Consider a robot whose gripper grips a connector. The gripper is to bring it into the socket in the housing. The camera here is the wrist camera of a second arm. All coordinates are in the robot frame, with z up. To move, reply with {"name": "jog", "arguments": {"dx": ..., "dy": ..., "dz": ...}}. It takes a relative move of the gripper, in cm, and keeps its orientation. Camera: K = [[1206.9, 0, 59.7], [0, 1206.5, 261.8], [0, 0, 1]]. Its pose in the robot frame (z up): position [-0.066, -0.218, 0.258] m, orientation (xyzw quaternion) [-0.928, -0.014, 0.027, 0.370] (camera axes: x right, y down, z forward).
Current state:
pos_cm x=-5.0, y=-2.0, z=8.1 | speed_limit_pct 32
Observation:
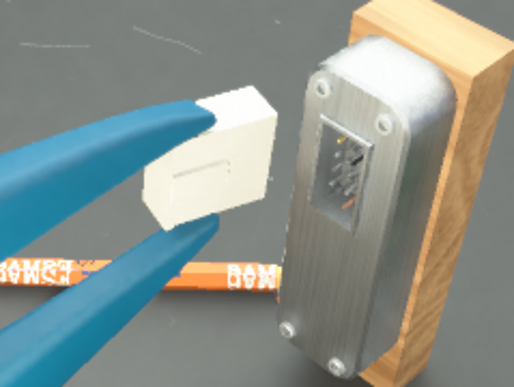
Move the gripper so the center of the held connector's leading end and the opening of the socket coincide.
{"name": "jog", "arguments": {"dx": 1.6, "dy": -1.1, "dz": -0.1}}
